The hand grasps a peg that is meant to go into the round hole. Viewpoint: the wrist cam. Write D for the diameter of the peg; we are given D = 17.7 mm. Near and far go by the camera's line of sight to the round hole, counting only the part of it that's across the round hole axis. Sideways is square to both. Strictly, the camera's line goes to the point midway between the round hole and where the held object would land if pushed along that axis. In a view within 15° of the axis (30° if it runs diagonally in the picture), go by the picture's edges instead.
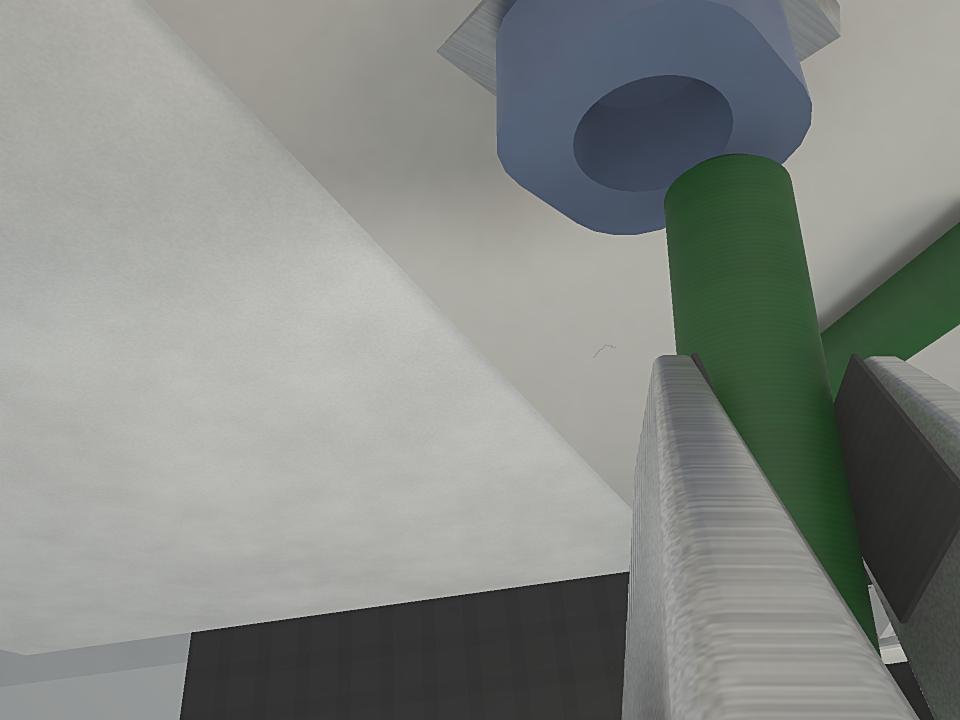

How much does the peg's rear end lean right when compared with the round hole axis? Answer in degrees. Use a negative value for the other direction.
-2.9

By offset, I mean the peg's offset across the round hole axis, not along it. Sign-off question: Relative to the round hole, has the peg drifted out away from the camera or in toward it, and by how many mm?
Out away from the camera, 10 mm

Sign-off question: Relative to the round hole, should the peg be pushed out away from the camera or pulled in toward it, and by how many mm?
In toward the camera, 10 mm

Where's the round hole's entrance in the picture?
[651, 139]

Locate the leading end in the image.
[724, 186]

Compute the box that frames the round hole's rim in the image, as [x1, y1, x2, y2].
[573, 75, 732, 191]

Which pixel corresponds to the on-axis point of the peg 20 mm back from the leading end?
[740, 303]

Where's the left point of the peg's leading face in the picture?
[677, 195]

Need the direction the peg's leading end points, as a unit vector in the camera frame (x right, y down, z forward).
[0.05, -0.90, 0.44]

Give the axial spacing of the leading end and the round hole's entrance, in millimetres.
3

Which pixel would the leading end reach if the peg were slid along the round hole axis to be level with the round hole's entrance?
[721, 171]
